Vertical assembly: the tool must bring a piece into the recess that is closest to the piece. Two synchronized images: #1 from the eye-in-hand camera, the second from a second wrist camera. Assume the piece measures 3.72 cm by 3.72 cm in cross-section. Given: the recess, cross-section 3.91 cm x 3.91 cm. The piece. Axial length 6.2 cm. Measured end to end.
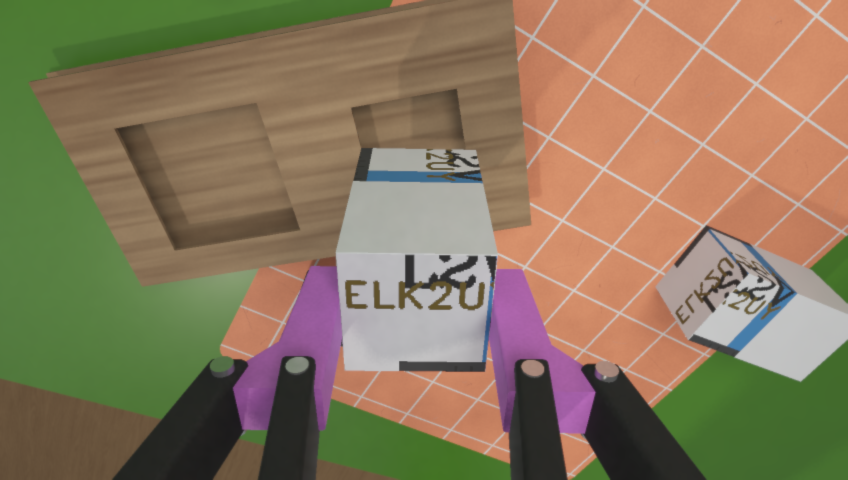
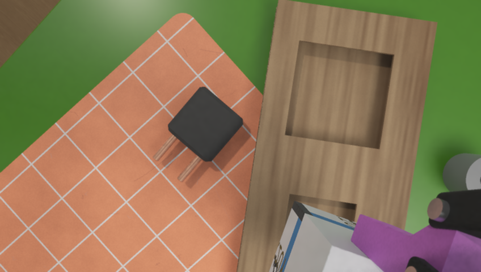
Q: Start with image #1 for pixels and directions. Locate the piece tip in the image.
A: (417, 199)

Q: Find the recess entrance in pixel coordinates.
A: (413, 147)

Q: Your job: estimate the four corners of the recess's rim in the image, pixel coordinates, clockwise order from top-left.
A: (350, 107), (456, 88), (470, 185), (374, 201)

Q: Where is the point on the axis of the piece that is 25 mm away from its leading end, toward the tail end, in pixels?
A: (417, 237)

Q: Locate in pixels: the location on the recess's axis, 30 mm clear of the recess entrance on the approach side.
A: (413, 183)

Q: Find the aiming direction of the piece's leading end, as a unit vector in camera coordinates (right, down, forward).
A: [0.00, -0.53, 0.85]

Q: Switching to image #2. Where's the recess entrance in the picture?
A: (318, 232)

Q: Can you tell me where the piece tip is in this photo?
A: (317, 249)

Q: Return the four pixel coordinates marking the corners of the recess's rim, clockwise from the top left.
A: (289, 193), (357, 204), (346, 271), (279, 260)

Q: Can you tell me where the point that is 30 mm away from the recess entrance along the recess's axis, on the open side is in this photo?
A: (332, 252)

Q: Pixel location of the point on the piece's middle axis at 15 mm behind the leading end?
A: (326, 262)

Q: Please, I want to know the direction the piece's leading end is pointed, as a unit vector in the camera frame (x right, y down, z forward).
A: [0.00, 0.00, 1.00]

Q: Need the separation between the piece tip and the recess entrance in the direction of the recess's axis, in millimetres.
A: 28.9

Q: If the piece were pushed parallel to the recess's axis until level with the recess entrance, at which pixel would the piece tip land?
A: (305, 231)

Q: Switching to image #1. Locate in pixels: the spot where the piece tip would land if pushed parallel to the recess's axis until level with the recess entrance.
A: (417, 164)

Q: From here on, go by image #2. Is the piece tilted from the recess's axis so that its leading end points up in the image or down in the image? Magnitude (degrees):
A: 1° down

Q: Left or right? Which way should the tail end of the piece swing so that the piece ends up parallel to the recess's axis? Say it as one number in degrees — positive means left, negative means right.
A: 1

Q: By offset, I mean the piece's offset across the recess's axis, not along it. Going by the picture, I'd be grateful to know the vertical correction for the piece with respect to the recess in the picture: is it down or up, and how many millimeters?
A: Down, 0.8 mm

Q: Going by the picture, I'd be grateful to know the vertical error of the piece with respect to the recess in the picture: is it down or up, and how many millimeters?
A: Up, 0.8 mm

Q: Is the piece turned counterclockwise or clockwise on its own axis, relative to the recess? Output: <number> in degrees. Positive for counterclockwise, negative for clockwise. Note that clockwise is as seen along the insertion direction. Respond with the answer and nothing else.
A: -11

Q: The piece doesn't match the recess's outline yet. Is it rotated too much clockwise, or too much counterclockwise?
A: It's rotated too much clockwise.
